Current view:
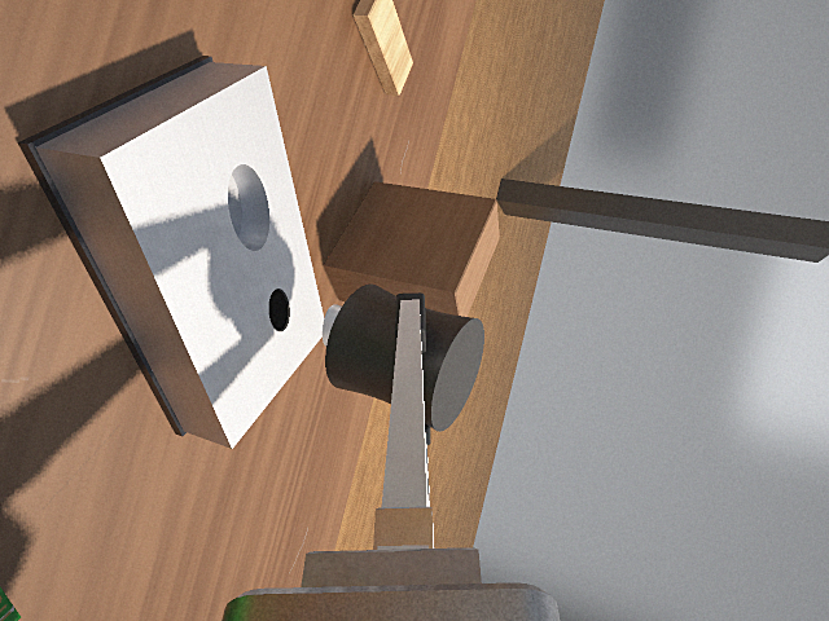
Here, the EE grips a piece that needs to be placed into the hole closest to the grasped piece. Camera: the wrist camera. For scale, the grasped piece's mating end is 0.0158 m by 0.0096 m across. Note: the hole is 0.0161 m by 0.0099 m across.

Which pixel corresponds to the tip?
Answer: (331, 326)

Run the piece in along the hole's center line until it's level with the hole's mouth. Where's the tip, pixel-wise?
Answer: (274, 312)

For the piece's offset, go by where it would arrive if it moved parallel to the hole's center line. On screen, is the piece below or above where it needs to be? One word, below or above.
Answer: below

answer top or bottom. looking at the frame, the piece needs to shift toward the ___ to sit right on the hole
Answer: top

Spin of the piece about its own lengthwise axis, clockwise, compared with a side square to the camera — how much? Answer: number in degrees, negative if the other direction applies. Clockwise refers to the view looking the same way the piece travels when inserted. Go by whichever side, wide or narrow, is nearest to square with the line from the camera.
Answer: -34

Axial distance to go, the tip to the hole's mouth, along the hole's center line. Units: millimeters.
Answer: 22 mm

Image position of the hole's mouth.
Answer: (279, 310)

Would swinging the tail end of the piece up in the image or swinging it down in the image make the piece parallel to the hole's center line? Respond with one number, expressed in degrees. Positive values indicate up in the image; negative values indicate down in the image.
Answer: 6

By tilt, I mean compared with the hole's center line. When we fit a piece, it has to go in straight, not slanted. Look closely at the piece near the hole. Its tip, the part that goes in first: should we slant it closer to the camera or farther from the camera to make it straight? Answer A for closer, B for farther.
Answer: A

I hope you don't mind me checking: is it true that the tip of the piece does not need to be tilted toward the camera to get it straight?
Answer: No

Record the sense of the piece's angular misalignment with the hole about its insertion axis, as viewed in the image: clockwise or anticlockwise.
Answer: clockwise

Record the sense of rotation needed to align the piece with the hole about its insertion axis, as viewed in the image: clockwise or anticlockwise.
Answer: anticlockwise

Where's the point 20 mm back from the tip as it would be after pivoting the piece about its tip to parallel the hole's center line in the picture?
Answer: (387, 340)

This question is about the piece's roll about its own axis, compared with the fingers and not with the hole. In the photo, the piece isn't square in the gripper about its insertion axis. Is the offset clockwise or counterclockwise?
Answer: Clockwise

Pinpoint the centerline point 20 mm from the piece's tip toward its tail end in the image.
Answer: (384, 346)

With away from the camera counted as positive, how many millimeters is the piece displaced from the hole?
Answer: -3 mm

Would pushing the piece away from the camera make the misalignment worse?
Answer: No

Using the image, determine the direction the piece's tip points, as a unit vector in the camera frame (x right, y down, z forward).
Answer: [-0.86, -0.29, 0.41]
